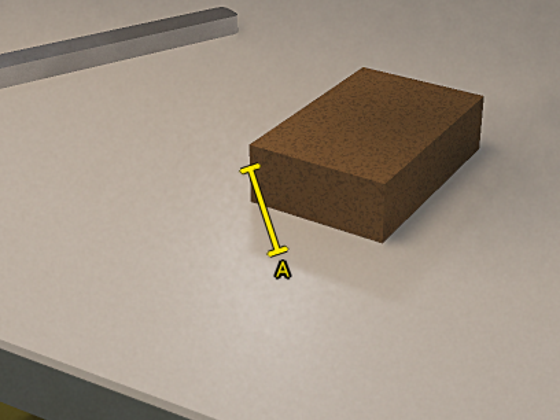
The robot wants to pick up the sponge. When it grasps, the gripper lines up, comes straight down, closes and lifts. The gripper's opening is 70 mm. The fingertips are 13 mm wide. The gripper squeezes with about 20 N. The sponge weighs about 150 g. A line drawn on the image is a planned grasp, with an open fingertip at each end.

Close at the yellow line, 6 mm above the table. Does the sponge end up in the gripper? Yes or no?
No
